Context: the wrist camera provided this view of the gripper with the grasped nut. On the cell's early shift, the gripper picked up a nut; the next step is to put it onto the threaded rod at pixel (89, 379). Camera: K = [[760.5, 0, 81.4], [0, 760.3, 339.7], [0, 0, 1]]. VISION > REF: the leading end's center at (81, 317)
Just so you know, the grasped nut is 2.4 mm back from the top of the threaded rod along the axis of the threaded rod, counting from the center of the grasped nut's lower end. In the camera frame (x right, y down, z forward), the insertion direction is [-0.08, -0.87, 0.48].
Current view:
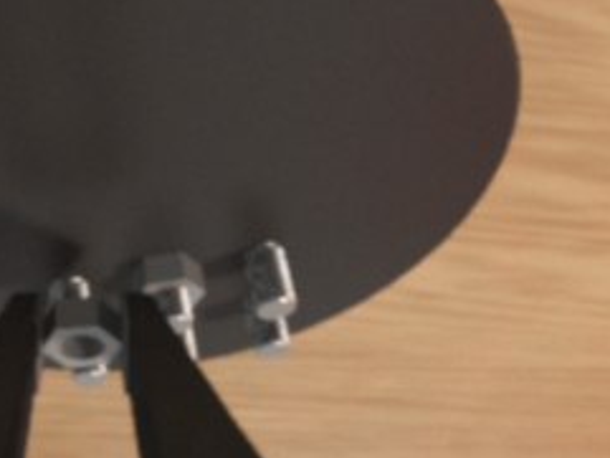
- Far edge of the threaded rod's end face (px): (90, 387)
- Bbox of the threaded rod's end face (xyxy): [72, 372, 106, 387]
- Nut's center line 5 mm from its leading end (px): (81, 339)
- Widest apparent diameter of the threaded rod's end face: 34 px
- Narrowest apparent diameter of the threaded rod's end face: 15 px
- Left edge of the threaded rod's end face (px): (72, 381)
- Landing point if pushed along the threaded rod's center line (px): (80, 305)
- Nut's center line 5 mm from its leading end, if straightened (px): (84, 340)

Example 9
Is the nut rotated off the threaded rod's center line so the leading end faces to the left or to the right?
Right

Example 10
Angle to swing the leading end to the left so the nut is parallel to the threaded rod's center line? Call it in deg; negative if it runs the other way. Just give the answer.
4

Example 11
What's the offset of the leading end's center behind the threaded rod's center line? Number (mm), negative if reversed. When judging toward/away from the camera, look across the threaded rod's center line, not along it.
-32.2

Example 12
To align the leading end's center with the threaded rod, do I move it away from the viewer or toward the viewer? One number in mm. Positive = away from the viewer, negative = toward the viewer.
32.2

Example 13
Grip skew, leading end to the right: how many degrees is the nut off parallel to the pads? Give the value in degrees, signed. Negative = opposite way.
0

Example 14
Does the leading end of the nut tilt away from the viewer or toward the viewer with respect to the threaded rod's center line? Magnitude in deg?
5° away

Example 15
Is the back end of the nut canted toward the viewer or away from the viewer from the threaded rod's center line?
Toward
